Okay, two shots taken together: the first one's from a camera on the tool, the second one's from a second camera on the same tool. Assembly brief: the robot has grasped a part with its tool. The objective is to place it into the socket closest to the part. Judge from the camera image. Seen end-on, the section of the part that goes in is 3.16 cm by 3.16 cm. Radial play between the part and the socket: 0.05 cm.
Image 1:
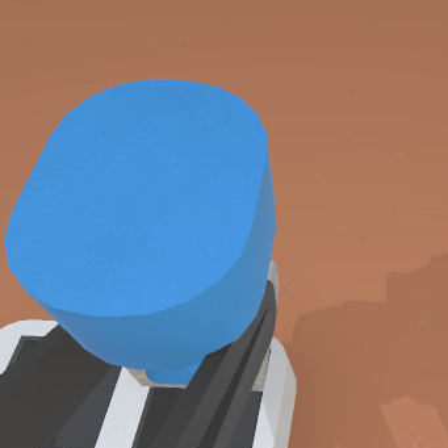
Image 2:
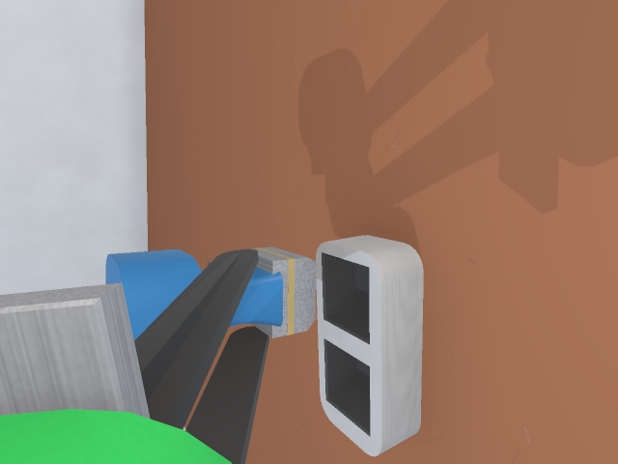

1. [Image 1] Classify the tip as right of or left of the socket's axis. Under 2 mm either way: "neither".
right

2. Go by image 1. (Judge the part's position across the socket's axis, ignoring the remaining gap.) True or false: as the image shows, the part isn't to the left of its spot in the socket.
True

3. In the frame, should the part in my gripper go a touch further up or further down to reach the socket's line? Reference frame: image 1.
down

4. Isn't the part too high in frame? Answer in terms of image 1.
Yes

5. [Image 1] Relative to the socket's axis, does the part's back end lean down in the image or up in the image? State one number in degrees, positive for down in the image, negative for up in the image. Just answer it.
0
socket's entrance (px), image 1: [204, 399]
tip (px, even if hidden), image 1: [219, 341]
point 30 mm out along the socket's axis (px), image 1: [173, 366]
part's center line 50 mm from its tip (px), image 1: [182, 258]
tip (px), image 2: [300, 284]
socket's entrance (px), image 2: [344, 295]
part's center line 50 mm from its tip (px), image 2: [192, 299]
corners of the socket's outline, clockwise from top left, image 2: [322, 254], [367, 269], [368, 341], [324, 317]
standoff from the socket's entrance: 15 mm
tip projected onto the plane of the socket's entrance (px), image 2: [327, 278]
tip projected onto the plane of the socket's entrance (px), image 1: [230, 359]
